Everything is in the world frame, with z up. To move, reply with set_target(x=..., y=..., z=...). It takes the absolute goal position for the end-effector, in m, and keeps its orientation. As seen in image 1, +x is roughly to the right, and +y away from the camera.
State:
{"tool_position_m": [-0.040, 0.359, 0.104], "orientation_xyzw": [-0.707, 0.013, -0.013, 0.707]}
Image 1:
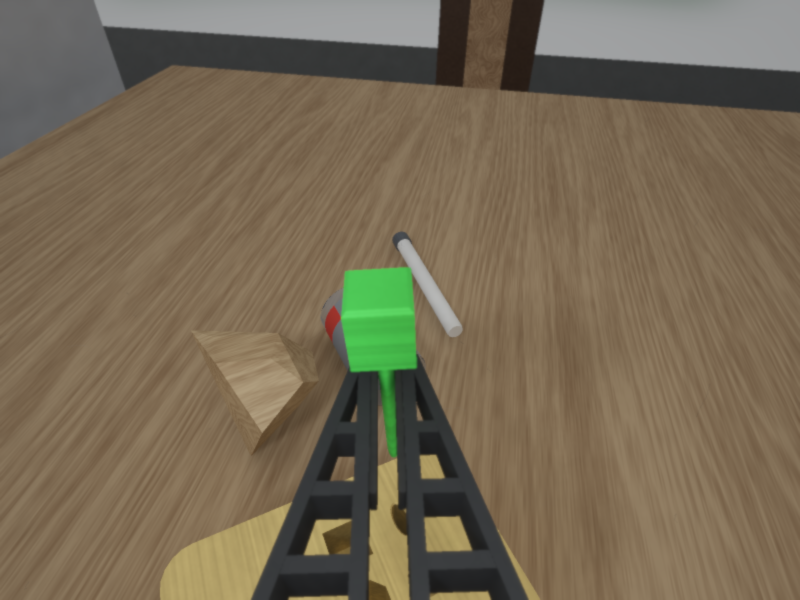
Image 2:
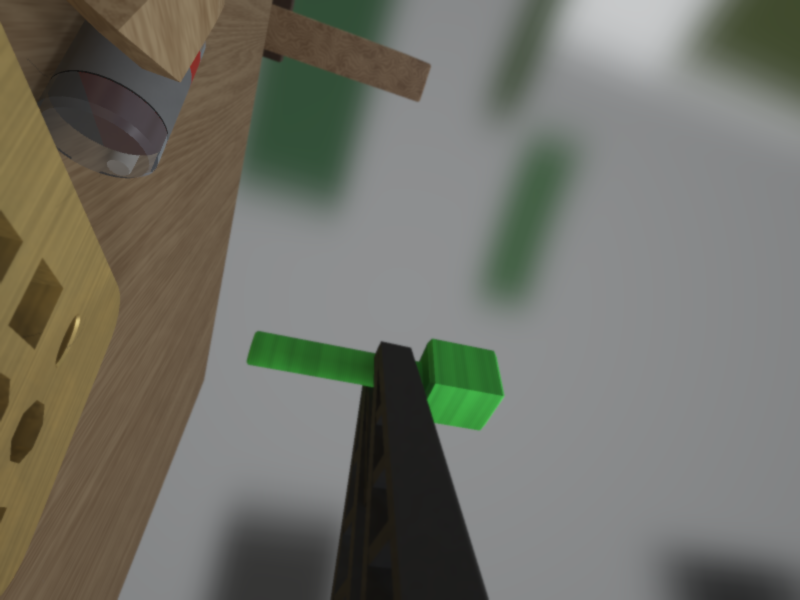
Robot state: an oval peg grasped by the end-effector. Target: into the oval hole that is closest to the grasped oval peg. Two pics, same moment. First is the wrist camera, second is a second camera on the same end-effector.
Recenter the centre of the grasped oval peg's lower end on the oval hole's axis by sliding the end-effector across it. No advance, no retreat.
set_target(x=-0.038, y=0.353, z=0.104)

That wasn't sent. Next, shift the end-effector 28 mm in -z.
set_target(x=-0.040, y=0.359, z=0.076)
